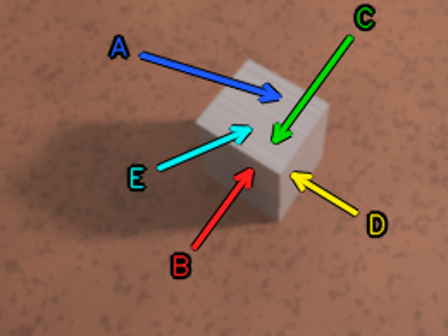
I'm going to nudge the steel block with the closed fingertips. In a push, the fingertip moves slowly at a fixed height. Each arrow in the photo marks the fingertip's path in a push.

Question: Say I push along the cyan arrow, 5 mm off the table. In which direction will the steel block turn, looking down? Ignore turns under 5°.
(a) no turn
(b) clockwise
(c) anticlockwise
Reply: b
